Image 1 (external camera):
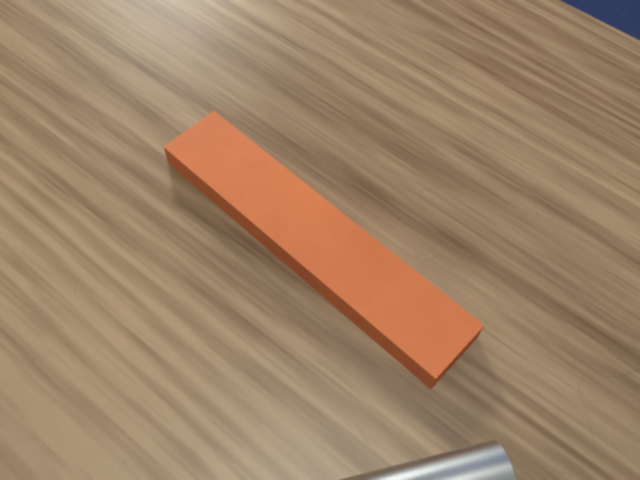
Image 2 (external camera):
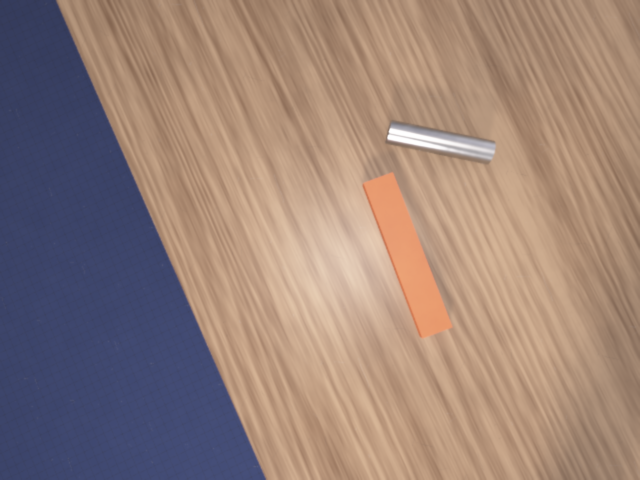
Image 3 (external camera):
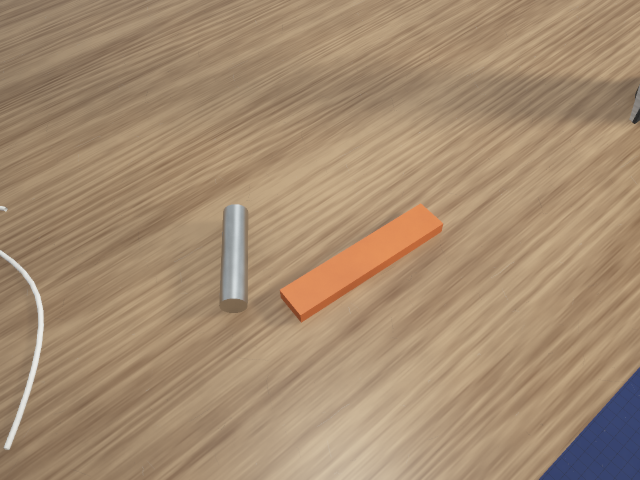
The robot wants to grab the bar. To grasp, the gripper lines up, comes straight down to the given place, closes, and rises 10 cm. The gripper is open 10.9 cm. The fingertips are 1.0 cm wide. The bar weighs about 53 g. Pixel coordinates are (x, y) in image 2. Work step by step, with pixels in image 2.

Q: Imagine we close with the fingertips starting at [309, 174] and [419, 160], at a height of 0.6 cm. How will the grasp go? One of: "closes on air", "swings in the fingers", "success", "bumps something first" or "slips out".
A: Way in: clear.
Between the pads: nothing. They close 0.4 cm to the side of it.
Answer: closes on air
